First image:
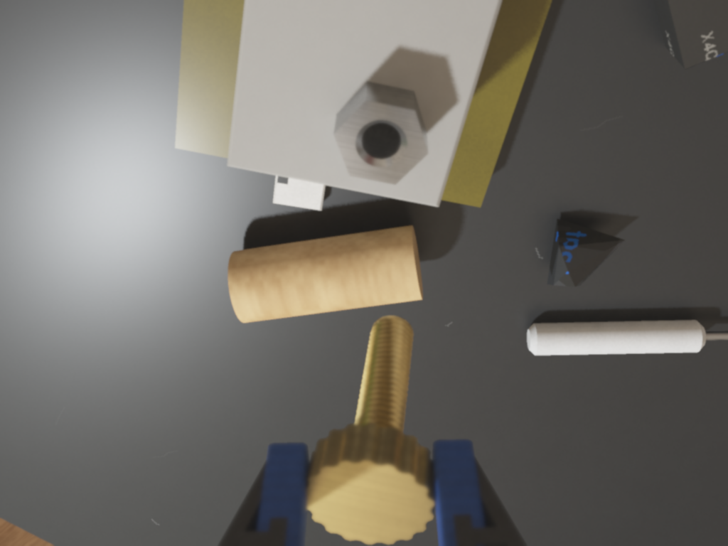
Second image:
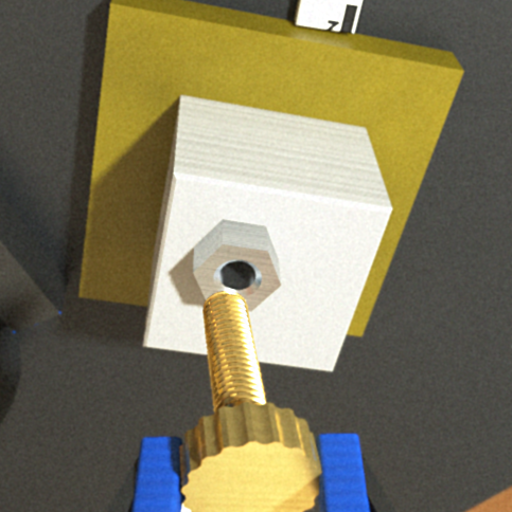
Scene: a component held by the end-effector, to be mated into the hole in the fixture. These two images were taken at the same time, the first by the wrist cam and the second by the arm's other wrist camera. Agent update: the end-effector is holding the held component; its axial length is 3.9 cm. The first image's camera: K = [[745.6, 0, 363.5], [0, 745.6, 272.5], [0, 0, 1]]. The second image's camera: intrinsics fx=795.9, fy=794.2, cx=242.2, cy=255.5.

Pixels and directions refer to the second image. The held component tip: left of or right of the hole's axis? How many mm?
Left, 3 mm

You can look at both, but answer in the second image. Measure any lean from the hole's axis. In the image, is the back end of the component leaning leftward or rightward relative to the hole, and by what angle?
Rightward, 5°

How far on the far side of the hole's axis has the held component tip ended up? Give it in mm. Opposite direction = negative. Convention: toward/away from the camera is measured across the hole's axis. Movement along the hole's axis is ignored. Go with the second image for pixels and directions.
-21

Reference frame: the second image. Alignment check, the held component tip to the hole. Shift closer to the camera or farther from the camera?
Farther
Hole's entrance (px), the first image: [381, 143]
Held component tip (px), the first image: [392, 330]
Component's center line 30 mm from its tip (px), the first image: [374, 455]
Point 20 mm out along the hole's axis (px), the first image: [380, 191]
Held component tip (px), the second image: [224, 307]
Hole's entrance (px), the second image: [237, 279]
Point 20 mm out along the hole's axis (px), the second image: [239, 338]
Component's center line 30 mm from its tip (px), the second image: [245, 438]
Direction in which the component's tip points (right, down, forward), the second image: [-0.12, -0.58, 0.81]
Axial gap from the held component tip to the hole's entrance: 36 mm
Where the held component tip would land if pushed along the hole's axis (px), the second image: [223, 200]
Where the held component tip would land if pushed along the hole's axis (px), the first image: [392, 228]

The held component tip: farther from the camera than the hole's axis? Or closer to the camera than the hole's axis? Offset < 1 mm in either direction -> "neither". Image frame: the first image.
Farther

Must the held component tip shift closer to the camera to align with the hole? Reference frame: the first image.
Yes
